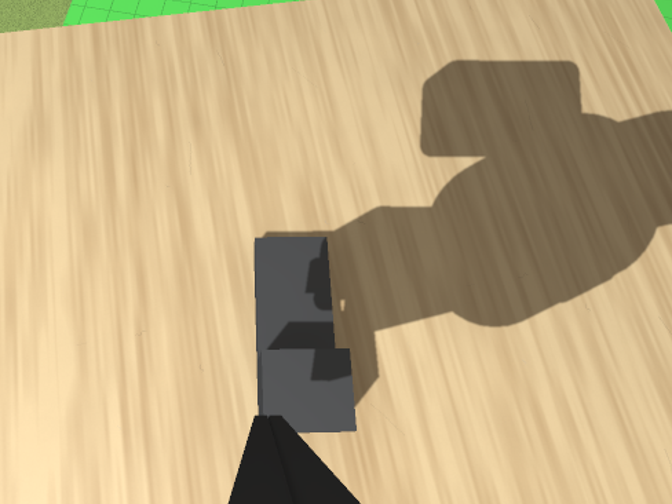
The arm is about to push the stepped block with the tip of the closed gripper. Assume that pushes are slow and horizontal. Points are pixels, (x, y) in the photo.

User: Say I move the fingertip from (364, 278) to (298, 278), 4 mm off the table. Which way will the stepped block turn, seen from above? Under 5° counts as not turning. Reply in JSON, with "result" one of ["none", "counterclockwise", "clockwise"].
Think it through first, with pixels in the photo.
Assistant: In the photo, it goes mostly left.
The center of mass is at (297, 355). Projected to the push's height, it's at (294, 358).
The push's line passes above the center of mass.
Pushing left, above the center of mass, turns it counterclockwise.
Answer: {"result": "counterclockwise"}
